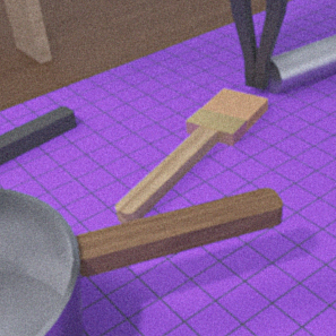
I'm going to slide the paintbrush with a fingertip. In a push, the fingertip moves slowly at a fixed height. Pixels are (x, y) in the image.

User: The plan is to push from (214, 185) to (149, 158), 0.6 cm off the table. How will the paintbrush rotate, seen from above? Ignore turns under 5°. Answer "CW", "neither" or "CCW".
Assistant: CW

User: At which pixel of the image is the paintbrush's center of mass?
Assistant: (205, 137)

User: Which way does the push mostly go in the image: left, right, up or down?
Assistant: left
